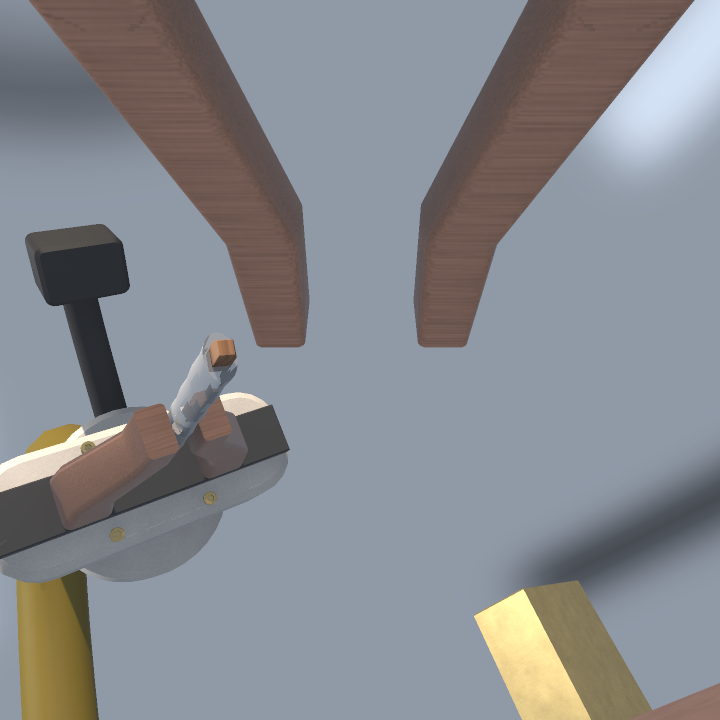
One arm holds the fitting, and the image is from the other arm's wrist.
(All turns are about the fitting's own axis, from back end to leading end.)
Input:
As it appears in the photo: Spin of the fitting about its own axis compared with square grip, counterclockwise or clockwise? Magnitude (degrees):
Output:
10° clockwise

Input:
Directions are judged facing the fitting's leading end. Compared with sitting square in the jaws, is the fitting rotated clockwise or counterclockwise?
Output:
Clockwise

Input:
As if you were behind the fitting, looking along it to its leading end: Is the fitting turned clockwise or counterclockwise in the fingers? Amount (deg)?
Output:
10° counterclockwise

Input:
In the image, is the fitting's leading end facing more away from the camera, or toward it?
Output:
Toward

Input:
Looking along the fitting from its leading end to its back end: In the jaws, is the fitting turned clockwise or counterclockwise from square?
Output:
Clockwise
